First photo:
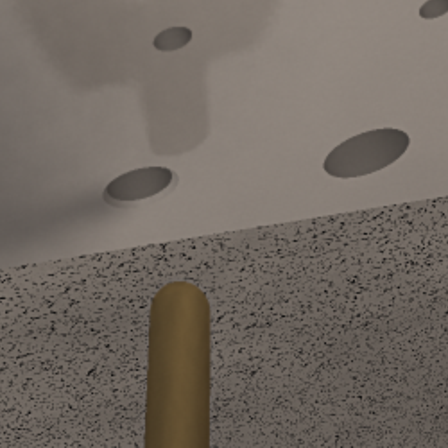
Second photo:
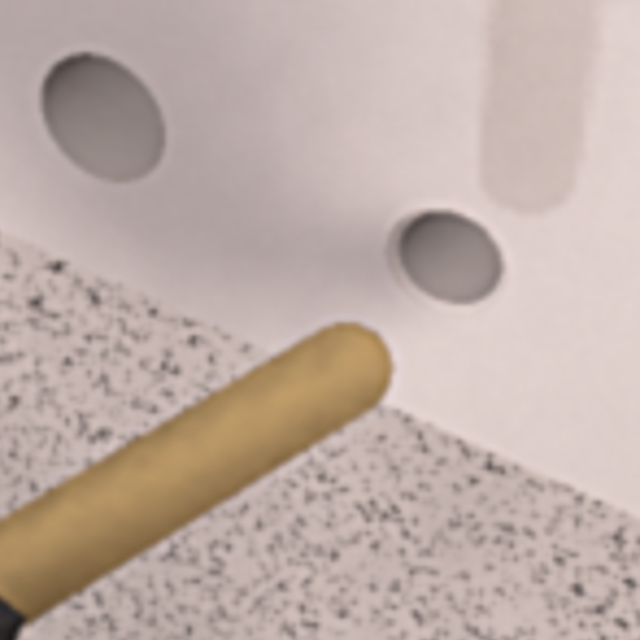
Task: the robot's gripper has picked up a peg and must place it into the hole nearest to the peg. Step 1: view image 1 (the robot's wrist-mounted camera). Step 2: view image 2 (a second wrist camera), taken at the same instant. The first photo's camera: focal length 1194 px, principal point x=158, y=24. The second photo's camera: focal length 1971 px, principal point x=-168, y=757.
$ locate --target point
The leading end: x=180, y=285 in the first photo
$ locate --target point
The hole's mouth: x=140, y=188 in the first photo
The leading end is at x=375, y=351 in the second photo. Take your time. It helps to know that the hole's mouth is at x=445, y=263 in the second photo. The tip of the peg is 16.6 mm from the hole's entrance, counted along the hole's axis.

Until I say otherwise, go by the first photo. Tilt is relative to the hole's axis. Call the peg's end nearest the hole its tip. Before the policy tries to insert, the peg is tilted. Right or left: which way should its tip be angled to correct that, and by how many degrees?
Left, 15 degrees
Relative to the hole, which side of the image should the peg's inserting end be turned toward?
Left
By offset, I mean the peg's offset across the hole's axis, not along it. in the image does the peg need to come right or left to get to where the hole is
left
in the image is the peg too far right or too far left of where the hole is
too far right
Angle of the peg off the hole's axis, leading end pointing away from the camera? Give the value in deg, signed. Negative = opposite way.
7
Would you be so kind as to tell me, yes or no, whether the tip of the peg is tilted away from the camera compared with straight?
Yes
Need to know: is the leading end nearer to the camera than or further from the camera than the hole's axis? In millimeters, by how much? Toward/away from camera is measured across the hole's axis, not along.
nearer, 3.4 mm
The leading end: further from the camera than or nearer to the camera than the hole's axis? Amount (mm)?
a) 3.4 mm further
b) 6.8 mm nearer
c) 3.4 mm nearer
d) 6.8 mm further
c
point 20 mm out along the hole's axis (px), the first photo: x=177, y=324
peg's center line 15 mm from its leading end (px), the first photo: x=178, y=399
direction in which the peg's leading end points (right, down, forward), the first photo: [0.03, -0.74, 0.67]
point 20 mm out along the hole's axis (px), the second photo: x=335, y=407
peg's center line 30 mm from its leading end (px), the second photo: x=95, y=522
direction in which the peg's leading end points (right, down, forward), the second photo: [0.78, -0.49, 0.39]
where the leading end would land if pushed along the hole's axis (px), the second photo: x=466, y=232
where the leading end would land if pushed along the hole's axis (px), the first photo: x=149, y=172
